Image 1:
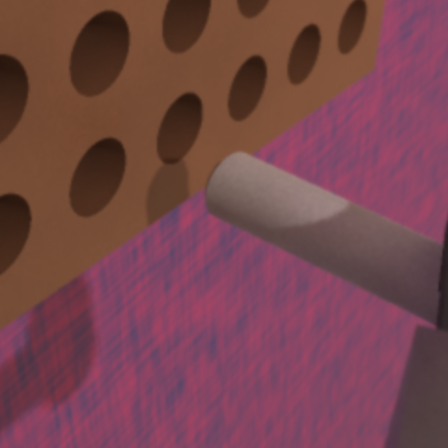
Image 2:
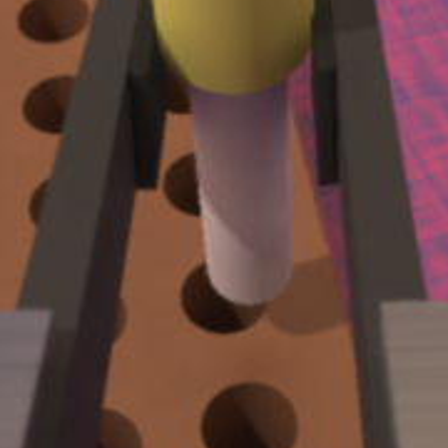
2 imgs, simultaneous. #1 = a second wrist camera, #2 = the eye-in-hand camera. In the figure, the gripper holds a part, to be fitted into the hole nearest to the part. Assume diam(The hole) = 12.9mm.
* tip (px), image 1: [222, 181]
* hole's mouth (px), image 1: [180, 128]
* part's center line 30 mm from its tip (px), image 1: [376, 254]
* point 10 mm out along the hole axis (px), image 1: [231, 148]
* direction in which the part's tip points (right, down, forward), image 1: [-0.86, -0.37, 0.34]
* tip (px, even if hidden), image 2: [250, 270]
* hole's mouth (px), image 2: [225, 295]
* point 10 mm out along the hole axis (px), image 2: [221, 252]
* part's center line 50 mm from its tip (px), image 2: [236, 43]
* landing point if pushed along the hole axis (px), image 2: [253, 321]
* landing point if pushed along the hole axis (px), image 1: [160, 156]

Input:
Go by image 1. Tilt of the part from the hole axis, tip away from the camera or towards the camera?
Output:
away

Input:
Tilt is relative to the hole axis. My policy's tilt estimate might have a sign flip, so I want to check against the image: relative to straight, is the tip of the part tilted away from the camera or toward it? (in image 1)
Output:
The tip is tilted away from the camera.

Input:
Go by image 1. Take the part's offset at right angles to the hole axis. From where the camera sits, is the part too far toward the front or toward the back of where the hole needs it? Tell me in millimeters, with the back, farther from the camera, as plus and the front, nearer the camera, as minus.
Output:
-2.4 mm

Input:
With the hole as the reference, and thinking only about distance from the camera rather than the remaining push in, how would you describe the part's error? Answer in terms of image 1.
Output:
Closer to the camera than the target

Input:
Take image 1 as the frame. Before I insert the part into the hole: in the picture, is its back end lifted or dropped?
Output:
Dropped

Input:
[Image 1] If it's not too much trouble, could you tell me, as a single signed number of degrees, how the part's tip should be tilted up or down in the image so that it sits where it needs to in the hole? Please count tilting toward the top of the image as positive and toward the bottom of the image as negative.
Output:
-3°
